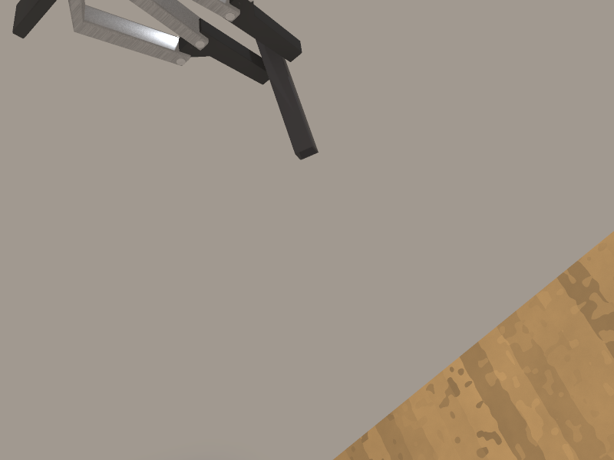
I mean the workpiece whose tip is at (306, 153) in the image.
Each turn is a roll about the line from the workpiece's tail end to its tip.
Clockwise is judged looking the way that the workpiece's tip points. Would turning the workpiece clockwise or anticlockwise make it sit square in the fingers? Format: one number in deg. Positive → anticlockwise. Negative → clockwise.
-23.7
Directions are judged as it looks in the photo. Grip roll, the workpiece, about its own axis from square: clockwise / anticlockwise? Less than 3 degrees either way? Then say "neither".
Clockwise
